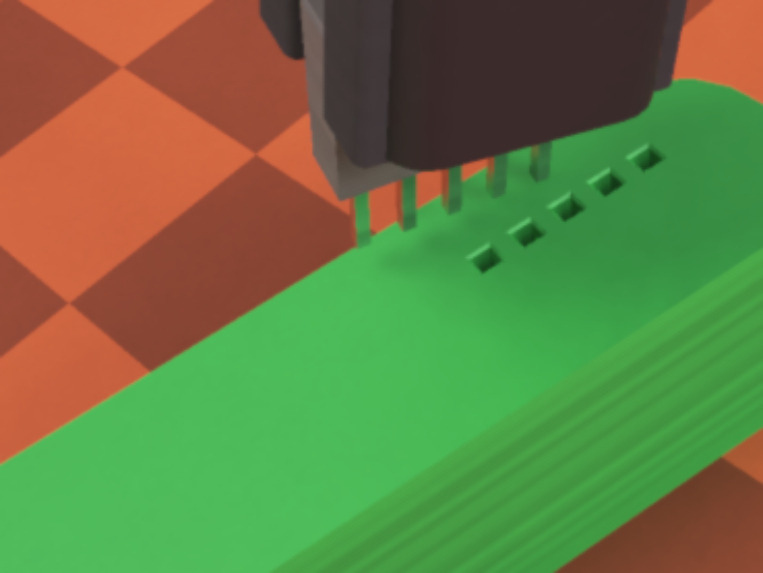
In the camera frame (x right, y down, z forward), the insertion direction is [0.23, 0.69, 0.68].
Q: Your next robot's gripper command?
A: Tilt the gripped connector's upper end 11° left and 6° away from the camera, pivoting on its bottom. Roll it 7° counterclockwise, as seen from its upper end. Shift the gripped connector 7.9 mm right and 1.4 mm towards the camera. Then guide it straight in.
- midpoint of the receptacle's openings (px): (566, 207)
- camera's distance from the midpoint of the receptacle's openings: 11.6 cm
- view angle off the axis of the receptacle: 44°
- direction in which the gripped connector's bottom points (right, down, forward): [0.02, 0.65, 0.76]
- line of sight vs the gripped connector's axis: 39°
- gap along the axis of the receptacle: 1.4 mm
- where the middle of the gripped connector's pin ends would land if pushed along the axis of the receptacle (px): (455, 221)
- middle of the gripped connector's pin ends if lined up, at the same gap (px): (563, 193)
